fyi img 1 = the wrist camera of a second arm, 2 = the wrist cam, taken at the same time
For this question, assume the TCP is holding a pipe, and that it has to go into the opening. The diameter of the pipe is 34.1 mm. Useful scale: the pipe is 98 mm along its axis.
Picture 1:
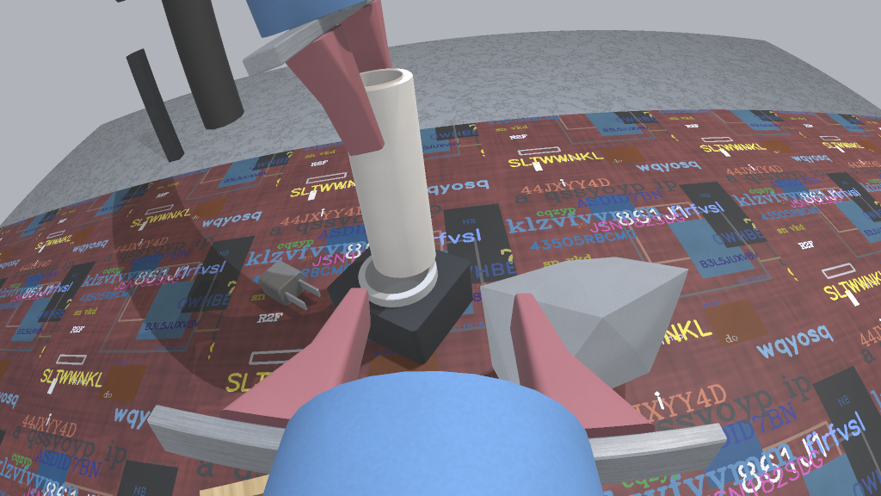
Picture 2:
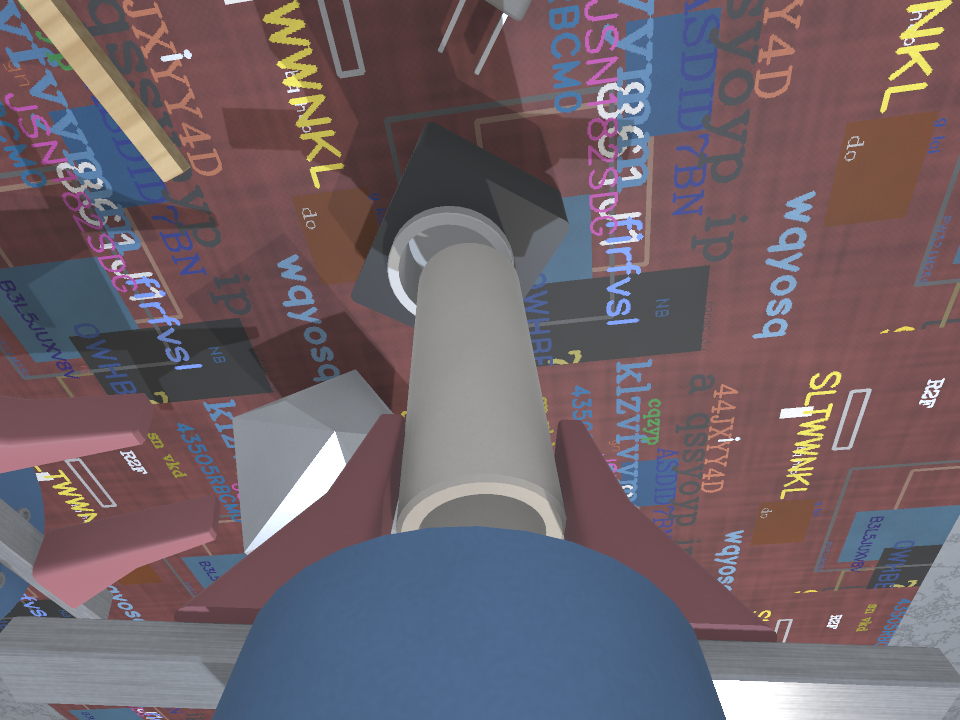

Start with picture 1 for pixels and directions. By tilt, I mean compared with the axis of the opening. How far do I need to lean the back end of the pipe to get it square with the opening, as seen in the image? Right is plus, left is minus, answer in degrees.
-1.8°
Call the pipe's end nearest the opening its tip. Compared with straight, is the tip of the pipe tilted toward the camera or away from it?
The tip is tilted 3.3° toward the camera.
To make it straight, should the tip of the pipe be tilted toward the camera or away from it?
The tip should be tilted 3.3° away from the camera.
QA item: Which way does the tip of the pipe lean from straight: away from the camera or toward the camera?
The tip leans 3.3° toward the camera.
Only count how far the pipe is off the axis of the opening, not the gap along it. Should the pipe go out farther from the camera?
No
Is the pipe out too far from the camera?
Yes
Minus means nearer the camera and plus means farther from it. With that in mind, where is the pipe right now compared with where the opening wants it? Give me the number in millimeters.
+4.8 mm
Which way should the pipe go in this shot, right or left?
It should go left.
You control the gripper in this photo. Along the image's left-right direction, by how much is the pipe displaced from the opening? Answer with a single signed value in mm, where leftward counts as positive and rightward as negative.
-5.7 mm
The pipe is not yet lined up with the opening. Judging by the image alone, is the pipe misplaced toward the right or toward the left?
Toward the right
